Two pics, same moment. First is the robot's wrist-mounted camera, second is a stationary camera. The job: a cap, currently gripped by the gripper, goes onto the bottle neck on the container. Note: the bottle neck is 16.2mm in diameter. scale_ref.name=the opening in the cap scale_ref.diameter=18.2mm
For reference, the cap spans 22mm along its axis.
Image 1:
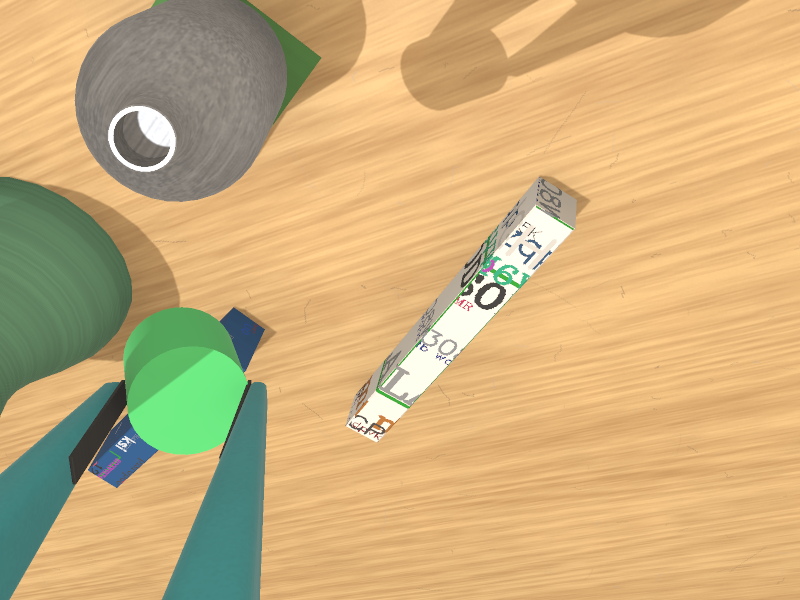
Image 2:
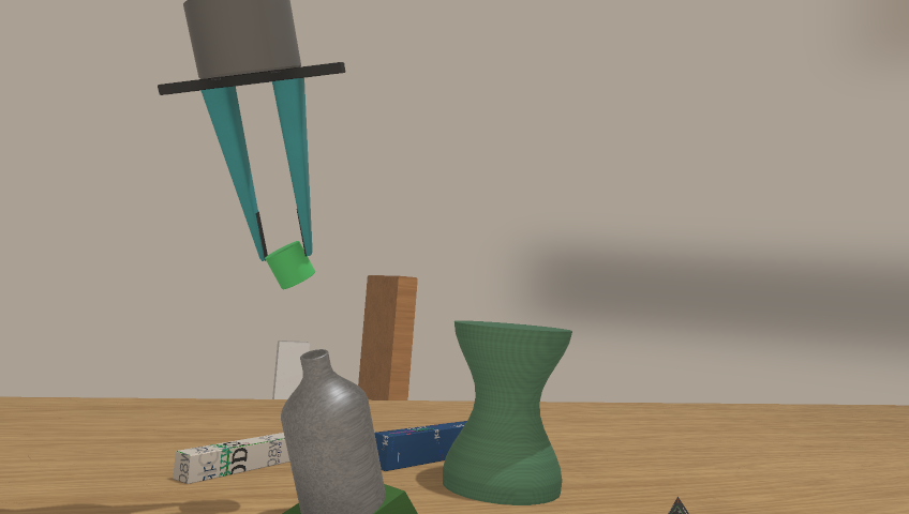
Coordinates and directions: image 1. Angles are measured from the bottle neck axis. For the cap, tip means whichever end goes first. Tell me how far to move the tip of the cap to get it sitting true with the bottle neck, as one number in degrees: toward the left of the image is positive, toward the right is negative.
-16.5°

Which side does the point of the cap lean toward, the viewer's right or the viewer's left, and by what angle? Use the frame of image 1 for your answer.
The viewer's left, 16.5°

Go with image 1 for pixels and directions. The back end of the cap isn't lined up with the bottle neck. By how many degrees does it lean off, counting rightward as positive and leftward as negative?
+16.5°

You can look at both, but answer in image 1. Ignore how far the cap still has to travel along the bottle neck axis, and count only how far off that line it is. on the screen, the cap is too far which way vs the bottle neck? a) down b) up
a

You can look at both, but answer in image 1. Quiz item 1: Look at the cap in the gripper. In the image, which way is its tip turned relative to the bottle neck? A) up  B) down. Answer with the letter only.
B

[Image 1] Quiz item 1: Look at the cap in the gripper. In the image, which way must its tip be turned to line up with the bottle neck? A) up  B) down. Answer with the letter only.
A

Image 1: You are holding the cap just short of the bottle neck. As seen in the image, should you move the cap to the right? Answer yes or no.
No
